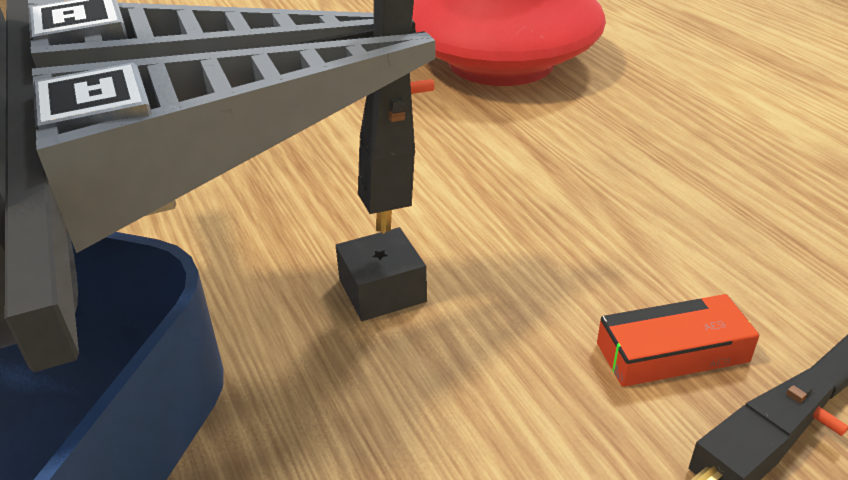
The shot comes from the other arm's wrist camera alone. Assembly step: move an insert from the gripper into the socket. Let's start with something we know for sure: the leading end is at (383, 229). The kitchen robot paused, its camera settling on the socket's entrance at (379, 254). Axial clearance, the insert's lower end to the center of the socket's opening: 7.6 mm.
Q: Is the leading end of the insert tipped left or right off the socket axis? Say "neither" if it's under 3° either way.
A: left
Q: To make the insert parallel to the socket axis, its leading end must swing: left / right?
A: right
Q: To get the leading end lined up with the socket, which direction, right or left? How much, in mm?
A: 1 mm left
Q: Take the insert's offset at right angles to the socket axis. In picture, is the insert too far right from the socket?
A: Yes
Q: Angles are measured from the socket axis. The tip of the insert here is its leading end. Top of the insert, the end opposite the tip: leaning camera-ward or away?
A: Camera-ward
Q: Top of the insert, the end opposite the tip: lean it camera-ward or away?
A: Away
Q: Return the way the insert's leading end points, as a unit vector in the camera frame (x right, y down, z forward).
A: [-0.07, 0.78, 0.63]
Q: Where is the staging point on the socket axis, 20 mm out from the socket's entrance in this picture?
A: (375, 190)
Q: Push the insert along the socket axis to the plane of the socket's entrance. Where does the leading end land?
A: (384, 253)
